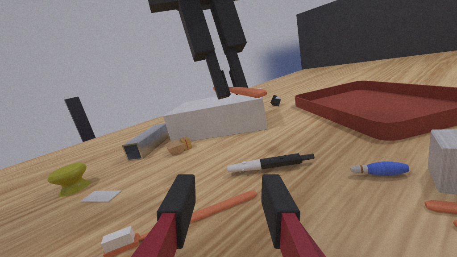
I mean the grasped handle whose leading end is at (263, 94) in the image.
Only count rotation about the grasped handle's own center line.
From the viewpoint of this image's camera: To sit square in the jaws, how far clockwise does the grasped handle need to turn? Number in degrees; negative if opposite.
6

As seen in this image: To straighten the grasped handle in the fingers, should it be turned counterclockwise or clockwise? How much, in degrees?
6 deg clockwise
